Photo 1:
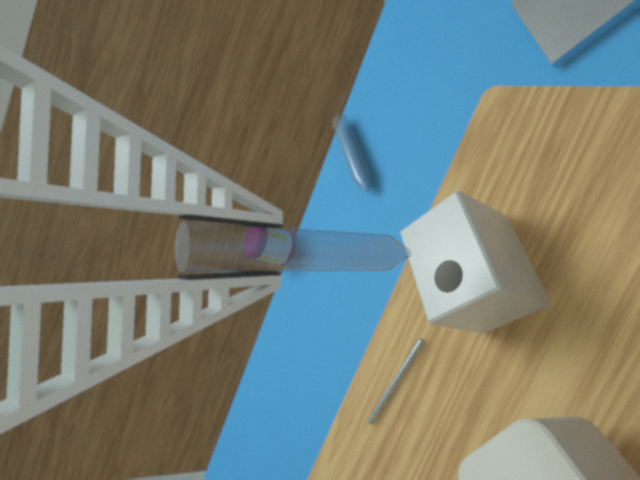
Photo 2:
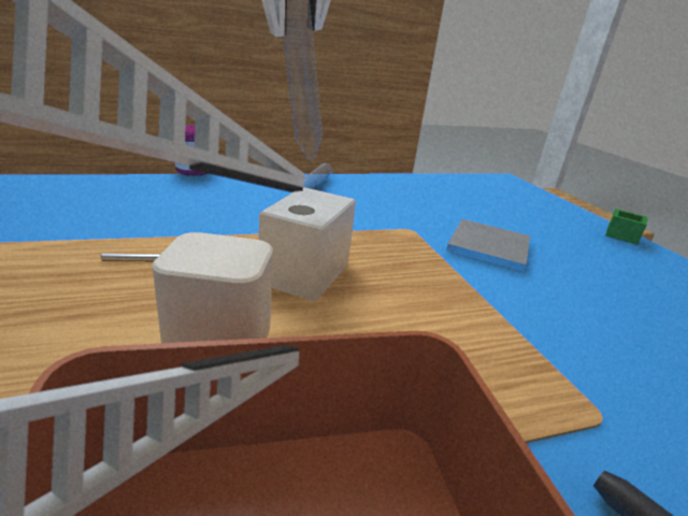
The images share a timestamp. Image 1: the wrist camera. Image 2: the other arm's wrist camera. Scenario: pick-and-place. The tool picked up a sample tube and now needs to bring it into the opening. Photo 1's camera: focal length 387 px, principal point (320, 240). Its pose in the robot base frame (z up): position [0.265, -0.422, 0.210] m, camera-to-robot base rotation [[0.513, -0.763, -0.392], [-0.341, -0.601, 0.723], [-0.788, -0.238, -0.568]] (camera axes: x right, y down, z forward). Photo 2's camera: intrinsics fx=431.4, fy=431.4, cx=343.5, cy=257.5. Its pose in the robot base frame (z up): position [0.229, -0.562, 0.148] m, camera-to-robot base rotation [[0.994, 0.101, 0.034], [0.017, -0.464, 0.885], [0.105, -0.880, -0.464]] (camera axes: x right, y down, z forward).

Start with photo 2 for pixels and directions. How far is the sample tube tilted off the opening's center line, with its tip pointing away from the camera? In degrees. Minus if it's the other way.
5.6
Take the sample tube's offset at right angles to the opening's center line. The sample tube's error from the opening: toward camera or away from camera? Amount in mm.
Away from camera, 2.8 mm.
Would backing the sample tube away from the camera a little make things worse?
Yes
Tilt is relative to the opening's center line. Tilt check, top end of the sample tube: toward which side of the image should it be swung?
Right
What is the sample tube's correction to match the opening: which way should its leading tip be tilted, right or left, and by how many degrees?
Left, 10.2 degrees
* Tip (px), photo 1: (408, 253)
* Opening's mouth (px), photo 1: (448, 276)
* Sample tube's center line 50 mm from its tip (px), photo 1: (314, 250)
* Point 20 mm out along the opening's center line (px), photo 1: (421, 268)
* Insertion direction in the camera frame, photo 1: [0.79, 0.24, 0.57]
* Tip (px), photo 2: (311, 159)
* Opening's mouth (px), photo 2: (301, 210)
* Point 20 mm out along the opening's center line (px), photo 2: (303, 178)
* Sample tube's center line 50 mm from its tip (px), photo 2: (300, 66)
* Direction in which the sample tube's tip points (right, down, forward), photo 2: [0.07, 0.83, 0.56]
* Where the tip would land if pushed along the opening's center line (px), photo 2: (307, 208)
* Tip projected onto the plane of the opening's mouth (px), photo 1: (449, 266)
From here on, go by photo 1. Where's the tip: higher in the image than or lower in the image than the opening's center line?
Higher
